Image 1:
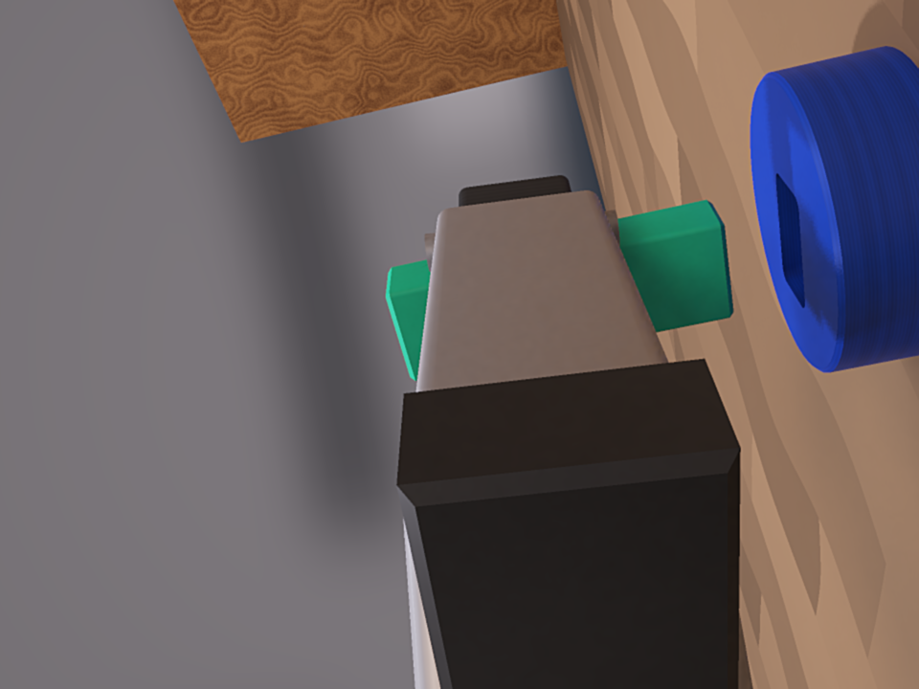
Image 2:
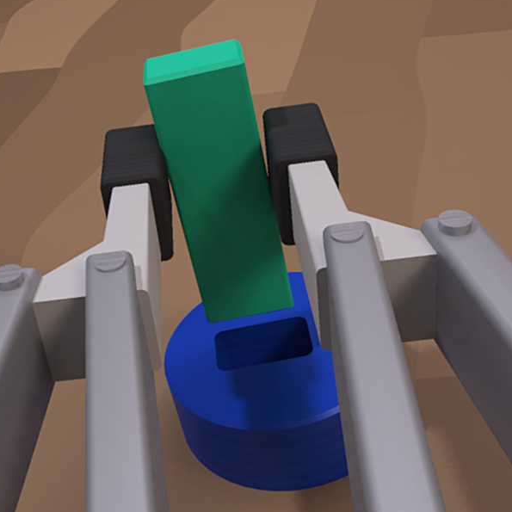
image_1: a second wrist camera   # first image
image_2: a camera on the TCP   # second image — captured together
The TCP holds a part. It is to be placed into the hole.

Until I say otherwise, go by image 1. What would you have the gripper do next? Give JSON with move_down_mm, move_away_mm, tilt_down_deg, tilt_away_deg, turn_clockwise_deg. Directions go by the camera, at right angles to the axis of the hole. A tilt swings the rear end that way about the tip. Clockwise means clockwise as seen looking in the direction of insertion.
{"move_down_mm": -0.4, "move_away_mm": -0.8, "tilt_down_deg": 0, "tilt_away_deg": 0, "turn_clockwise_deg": 0}
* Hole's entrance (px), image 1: [790, 241]
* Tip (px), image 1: [723, 257]
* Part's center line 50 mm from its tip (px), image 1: [431, 318]
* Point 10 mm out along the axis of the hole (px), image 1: [729, 253]
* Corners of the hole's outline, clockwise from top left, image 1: [774, 169], [798, 200], [805, 313], [783, 276]
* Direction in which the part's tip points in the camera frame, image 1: [0.97, -0.20, -0.11]
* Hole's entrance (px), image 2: [262, 343]
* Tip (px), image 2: [249, 302]
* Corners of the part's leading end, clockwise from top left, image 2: [209, 296], [284, 282], [290, 308], [211, 323]
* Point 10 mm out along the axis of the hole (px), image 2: [253, 306]
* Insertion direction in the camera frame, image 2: [0.24, 0.83, 0.50]
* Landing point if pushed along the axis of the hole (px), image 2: [258, 342]
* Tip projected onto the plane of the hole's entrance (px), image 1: [789, 243]
